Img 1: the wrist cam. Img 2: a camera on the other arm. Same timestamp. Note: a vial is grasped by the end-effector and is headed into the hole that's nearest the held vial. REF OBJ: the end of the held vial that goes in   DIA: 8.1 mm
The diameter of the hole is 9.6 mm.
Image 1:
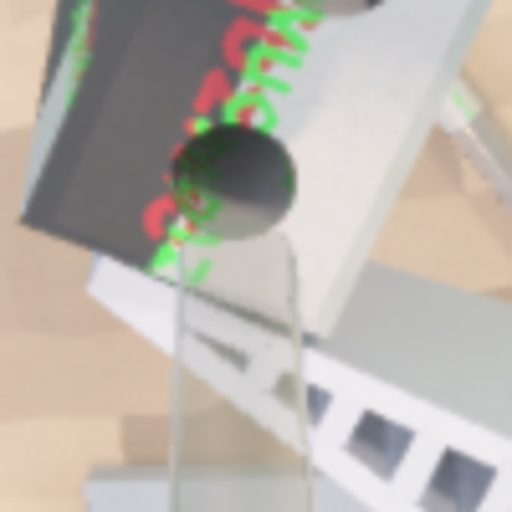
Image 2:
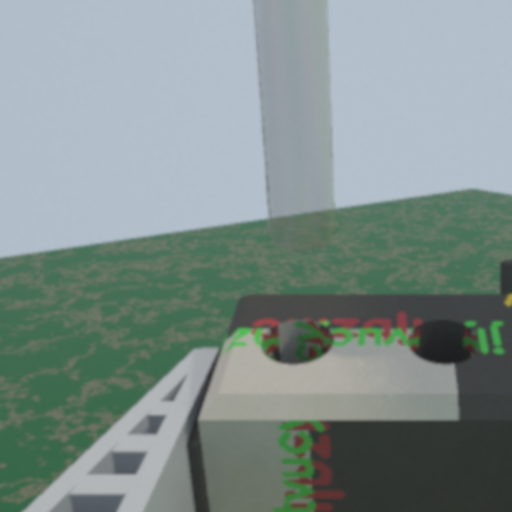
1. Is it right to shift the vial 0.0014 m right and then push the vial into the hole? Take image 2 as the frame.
No. That move goes the wrong way. Move the vial 0.0014 m left. Then push it straight in.
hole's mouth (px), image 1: [233, 182]
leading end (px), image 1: [236, 260]
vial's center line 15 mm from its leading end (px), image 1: [239, 374]
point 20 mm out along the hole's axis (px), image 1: [237, 314]
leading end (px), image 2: [302, 237]
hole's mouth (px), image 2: [297, 341]
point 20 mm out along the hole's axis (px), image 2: [289, 204]
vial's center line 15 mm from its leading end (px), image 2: [296, 123]
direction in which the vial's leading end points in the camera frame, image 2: [0.00, 0.92, 0.39]
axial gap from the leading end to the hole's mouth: 0.0152 m
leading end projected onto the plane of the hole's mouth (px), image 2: [308, 338]
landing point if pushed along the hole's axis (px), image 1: [233, 164]
